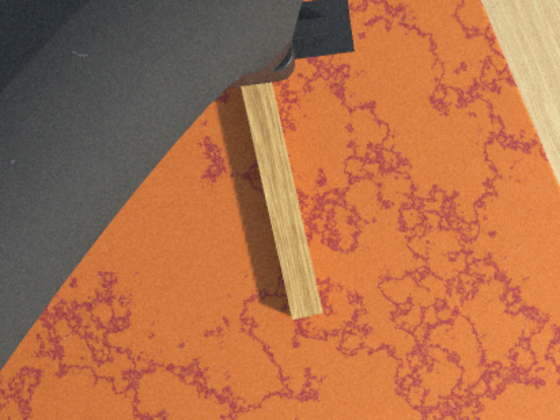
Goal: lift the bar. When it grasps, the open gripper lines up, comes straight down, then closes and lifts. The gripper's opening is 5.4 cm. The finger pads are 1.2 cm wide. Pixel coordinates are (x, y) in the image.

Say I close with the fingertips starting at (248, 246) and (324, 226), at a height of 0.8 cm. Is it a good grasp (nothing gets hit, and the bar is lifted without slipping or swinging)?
Yes
